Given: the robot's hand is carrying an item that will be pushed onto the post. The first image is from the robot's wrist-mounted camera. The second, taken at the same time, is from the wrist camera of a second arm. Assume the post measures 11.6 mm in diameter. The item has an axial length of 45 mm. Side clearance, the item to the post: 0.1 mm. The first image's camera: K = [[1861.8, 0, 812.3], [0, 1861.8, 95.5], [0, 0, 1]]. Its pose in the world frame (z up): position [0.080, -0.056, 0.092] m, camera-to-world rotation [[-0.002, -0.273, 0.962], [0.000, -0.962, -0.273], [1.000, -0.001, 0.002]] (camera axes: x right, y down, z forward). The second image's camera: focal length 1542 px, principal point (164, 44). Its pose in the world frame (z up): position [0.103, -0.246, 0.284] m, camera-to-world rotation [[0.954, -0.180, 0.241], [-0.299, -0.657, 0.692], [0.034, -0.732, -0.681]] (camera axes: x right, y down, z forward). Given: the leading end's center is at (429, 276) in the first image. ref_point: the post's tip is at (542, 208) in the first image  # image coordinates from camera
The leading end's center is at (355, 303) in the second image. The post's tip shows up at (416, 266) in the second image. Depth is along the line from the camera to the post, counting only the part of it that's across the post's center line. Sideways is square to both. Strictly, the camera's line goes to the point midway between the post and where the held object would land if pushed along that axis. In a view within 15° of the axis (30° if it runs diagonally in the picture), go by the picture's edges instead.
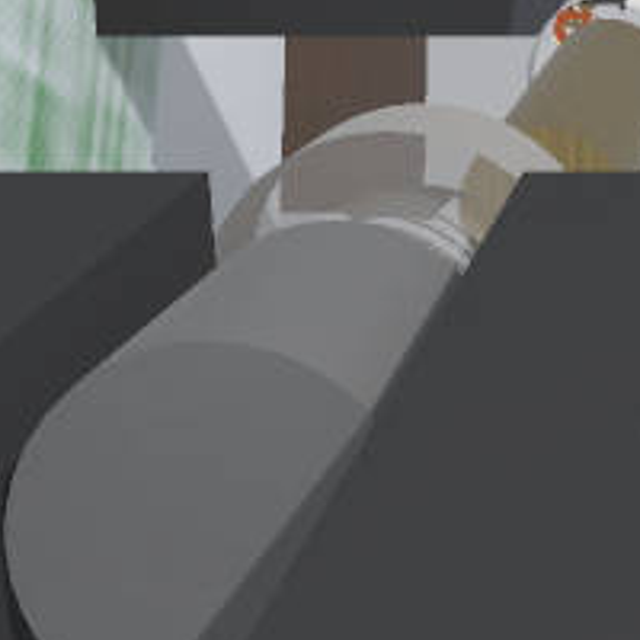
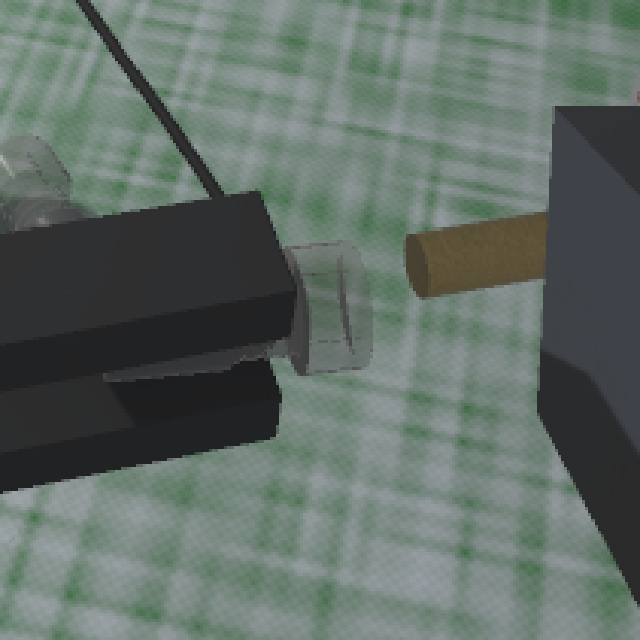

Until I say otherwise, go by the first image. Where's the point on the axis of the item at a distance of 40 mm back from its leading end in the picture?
(249, 500)

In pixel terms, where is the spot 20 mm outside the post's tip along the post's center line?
(494, 297)

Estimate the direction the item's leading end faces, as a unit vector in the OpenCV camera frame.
[-0.01, -0.14, 0.99]

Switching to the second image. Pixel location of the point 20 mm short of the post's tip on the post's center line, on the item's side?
(306, 284)

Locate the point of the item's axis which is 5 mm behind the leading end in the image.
(327, 306)

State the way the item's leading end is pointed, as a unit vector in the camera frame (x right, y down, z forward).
[0.98, -0.09, 0.15]

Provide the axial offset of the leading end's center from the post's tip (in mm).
11.0 mm

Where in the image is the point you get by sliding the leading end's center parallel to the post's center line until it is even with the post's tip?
(414, 293)

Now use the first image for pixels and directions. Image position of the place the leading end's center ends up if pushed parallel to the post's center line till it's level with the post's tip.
(460, 229)

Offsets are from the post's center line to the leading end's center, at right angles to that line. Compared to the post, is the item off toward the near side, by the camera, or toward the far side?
Toward the far side, 4.3 mm.

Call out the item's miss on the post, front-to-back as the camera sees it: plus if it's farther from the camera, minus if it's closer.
+4.3 mm

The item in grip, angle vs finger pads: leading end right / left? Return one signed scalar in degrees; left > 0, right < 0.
1

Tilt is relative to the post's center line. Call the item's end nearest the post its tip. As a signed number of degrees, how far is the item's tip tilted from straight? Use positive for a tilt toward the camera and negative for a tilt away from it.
-3°

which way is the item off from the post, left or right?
left
